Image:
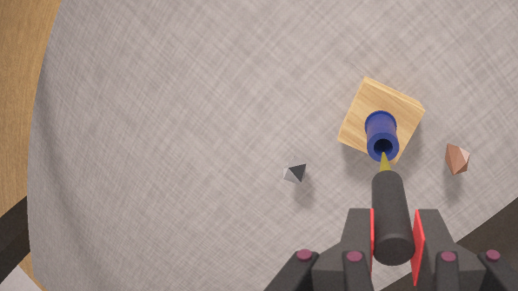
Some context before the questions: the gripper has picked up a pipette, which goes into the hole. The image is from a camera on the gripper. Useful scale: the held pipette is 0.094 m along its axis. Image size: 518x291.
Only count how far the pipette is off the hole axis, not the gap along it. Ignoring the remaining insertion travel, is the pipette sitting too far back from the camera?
Yes.
